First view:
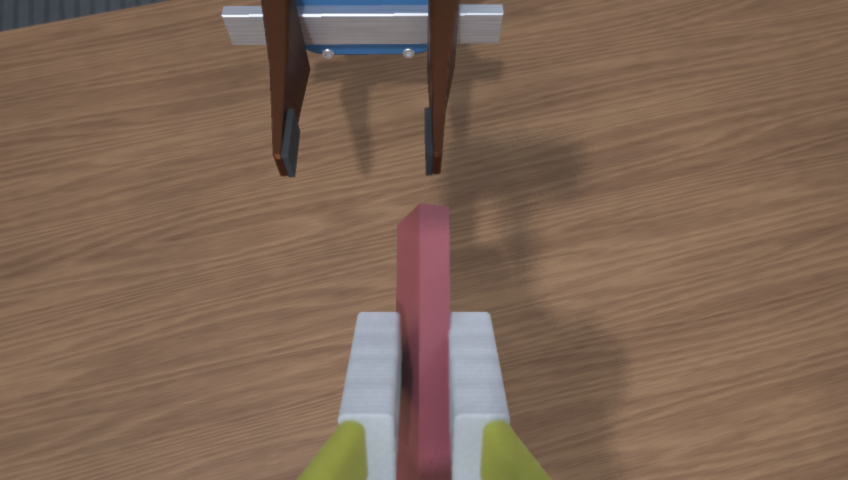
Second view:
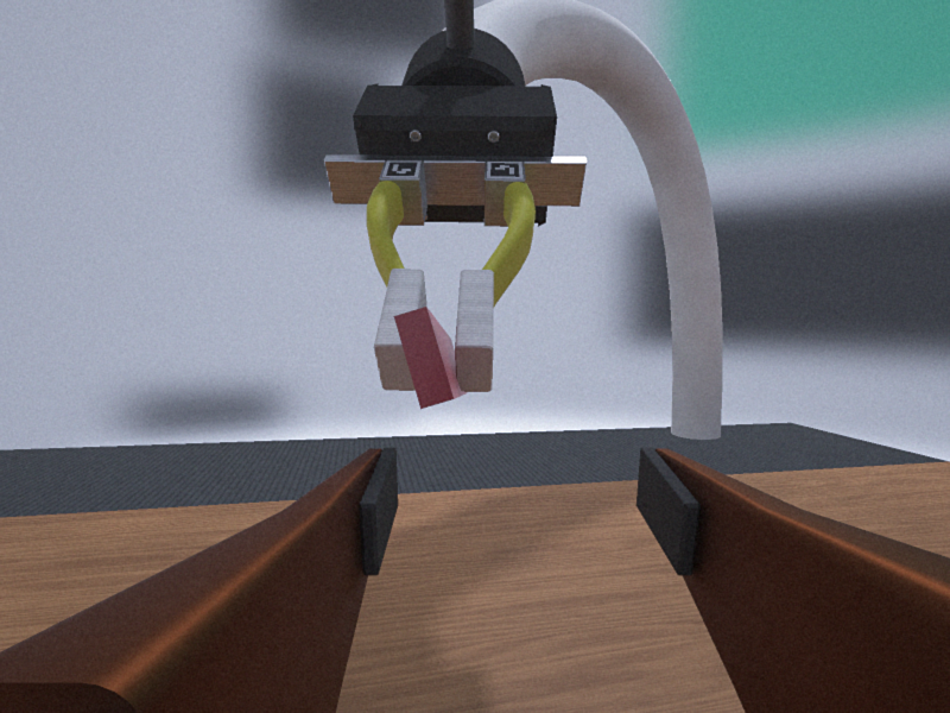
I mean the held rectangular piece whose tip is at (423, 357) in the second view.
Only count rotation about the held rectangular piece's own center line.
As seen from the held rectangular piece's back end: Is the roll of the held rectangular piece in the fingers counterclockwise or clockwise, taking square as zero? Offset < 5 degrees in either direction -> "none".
clockwise
